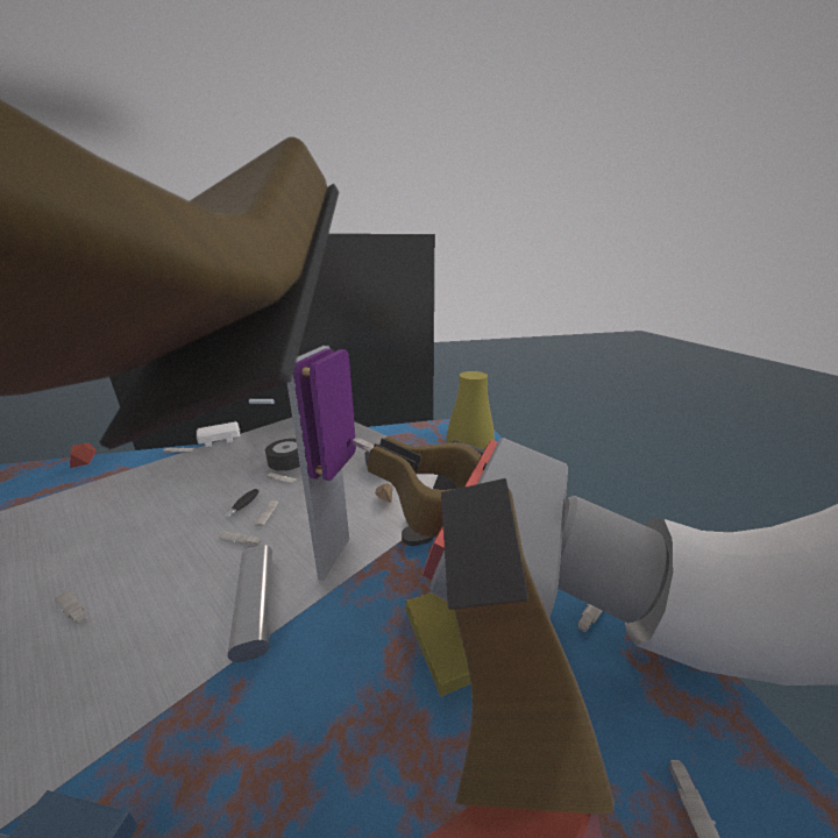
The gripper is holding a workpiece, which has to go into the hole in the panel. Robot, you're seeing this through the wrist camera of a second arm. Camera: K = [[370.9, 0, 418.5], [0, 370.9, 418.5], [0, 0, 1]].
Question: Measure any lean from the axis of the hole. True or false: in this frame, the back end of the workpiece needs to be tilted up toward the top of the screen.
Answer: True
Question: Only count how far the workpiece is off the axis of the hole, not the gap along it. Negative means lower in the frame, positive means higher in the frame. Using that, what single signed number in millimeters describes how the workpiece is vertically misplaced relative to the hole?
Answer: +2.1 mm
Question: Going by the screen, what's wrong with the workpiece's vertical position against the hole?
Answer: It's high
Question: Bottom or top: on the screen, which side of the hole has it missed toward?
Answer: top
